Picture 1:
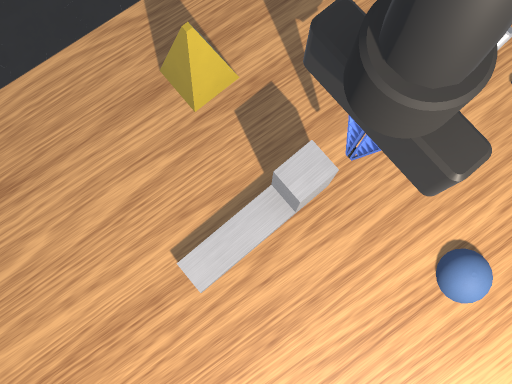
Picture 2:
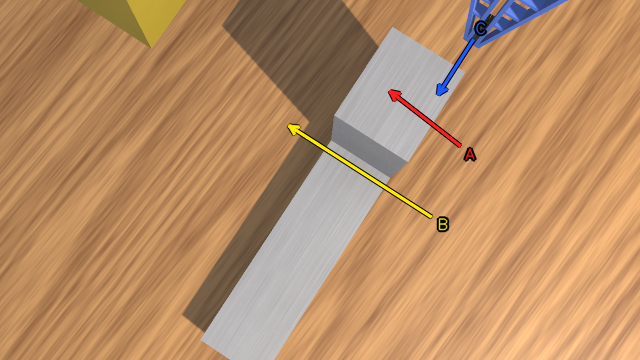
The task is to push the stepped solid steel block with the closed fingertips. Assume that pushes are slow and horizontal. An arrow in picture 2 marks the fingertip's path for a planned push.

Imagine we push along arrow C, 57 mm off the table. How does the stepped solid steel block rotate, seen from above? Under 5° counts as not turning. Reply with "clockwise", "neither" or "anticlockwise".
neither
